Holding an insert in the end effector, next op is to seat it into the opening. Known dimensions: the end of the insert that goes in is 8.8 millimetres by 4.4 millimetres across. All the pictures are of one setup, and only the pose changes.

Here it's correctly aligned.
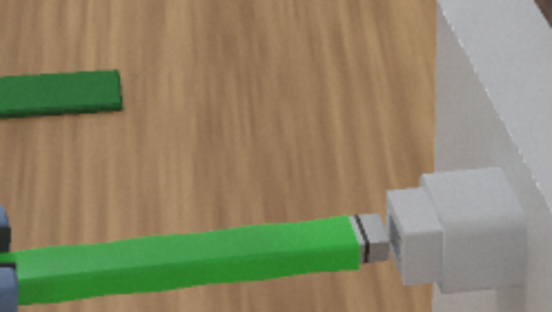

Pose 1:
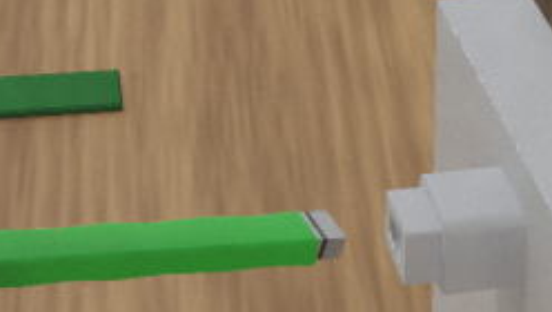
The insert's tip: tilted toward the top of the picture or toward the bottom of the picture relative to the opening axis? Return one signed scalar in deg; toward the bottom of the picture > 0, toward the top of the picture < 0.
2.0
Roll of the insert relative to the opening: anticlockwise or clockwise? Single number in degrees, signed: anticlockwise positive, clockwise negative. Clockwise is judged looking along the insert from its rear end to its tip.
-0.1
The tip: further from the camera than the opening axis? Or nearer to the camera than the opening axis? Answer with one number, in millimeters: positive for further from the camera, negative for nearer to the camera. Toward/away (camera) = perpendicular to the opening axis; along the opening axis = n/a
-0.8
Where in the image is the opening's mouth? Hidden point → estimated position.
(395, 237)
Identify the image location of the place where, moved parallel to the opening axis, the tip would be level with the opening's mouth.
(395, 229)
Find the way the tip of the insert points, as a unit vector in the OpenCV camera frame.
[0.91, -0.02, 0.41]
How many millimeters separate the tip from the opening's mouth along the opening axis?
9.5 mm

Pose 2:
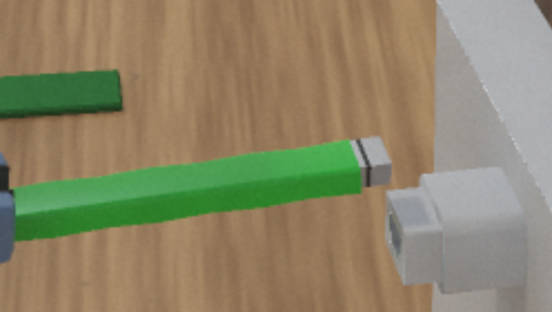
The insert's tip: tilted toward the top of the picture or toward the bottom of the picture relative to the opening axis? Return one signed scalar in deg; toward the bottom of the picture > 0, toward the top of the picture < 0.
-2.3
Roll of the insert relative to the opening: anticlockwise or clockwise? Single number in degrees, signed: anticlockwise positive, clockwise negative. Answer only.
-0.1
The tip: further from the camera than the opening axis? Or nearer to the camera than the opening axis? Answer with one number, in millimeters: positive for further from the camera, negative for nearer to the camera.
-6.2
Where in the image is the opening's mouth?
(395, 237)
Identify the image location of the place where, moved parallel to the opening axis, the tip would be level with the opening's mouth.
(394, 161)
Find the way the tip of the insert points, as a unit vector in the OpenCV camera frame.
[0.98, -0.13, 0.18]
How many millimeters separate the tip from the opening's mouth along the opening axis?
1.3 mm

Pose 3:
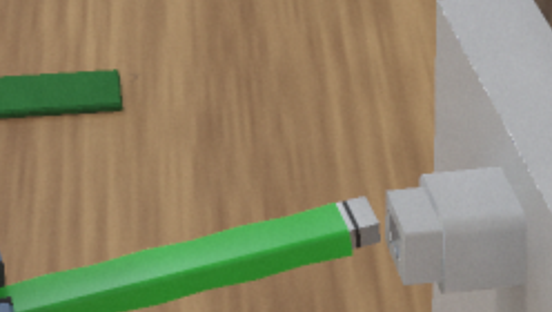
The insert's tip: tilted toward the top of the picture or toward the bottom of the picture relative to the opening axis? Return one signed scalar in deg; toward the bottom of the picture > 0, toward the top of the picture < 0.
-8.0
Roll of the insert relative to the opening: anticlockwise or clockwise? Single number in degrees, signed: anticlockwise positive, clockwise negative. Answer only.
0.0
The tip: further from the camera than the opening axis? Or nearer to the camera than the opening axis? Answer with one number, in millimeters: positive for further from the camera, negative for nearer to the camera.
1.3
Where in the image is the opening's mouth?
(395, 237)
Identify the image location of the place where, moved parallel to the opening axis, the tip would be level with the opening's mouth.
(391, 219)
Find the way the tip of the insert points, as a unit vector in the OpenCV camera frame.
[0.96, -0.22, 0.19]
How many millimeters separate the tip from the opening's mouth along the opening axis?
2.8 mm

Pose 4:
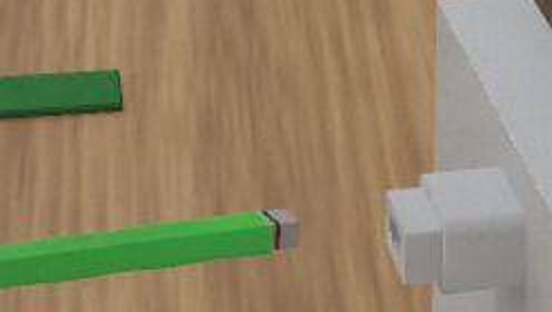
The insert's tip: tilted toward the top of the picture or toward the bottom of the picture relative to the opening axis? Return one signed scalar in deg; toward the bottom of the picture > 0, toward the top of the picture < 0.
-1.4
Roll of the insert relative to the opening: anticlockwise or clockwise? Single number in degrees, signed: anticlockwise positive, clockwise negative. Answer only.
15.5
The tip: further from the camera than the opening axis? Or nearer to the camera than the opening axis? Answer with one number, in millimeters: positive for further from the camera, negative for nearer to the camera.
1.3
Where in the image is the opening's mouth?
(395, 237)
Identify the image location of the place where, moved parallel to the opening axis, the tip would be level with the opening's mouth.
(391, 218)
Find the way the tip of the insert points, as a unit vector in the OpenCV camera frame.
[0.95, -0.09, 0.31]
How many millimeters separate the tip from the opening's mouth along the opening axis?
15.6 mm

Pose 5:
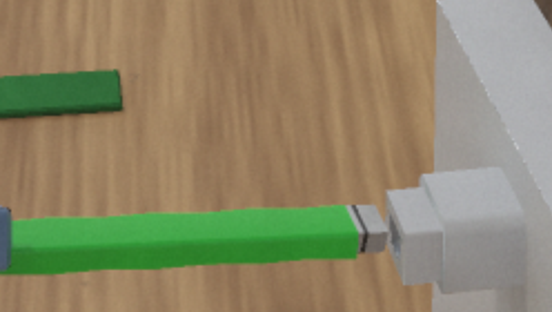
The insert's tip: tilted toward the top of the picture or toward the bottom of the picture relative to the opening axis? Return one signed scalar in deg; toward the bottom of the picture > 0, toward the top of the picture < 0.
3.2
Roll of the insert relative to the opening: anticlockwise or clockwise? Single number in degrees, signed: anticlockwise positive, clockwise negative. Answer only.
0.2
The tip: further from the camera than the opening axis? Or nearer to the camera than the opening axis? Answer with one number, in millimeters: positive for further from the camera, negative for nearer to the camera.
-1.2
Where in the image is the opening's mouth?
(395, 237)
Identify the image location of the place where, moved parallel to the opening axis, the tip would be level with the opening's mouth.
(395, 228)
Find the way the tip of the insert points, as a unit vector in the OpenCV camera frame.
[0.96, -0.02, 0.28]
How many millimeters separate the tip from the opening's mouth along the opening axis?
2.3 mm

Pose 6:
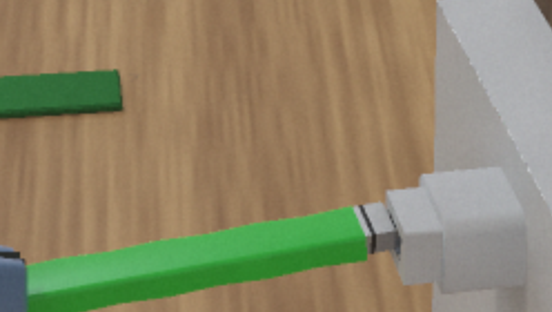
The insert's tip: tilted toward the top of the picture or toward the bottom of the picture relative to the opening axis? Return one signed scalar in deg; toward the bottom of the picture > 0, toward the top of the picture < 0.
-4.1
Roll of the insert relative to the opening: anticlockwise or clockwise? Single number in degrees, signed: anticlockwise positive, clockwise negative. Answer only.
-1.8
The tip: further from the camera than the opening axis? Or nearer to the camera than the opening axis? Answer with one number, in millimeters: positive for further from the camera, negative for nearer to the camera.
1.3
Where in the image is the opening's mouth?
(395, 237)
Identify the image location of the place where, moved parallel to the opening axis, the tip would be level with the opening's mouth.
(392, 227)
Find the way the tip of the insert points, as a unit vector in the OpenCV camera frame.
[0.97, -0.15, 0.21]
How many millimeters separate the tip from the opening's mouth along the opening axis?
0.4 mm

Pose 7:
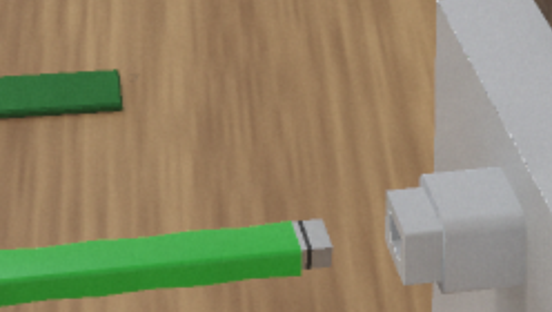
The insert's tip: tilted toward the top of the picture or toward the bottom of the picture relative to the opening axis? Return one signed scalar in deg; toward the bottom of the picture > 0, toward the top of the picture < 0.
0.3
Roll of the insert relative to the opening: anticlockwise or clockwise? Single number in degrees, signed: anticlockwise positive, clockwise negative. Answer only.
0.0
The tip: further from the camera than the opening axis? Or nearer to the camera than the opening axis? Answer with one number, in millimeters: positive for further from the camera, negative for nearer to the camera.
0.1
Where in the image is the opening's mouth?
(395, 237)
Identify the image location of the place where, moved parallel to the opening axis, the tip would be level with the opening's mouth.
(394, 237)
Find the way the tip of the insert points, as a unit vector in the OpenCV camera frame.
[0.98, -0.08, 0.21]
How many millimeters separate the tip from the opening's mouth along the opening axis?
10.7 mm
